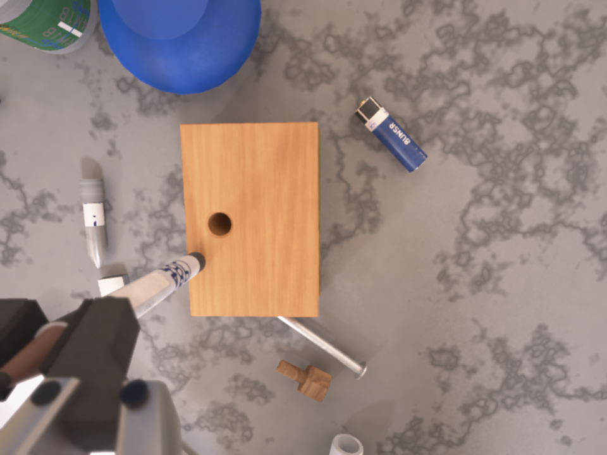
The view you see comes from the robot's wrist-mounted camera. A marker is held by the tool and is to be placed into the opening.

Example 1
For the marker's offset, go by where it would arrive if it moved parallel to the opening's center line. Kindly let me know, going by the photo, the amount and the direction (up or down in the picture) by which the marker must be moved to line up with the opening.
Up, 20.3 mm
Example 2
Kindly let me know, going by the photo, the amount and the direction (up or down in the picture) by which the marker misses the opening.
Down, 20.3 mm
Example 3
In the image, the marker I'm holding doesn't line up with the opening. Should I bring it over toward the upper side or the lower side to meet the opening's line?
upper
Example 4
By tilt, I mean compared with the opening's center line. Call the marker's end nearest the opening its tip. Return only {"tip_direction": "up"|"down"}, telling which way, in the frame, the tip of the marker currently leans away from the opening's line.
{"tip_direction": "down"}
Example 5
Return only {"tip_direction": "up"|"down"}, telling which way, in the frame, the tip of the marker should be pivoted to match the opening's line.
{"tip_direction": "up"}
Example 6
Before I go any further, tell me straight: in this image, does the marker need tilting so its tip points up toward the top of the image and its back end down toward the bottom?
Yes
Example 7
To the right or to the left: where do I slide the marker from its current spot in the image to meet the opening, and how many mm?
To the right, 12.9 mm
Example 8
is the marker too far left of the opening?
yes
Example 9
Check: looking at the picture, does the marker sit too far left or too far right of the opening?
Too far left
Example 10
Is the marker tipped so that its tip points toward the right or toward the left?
Its tip points toward the left.
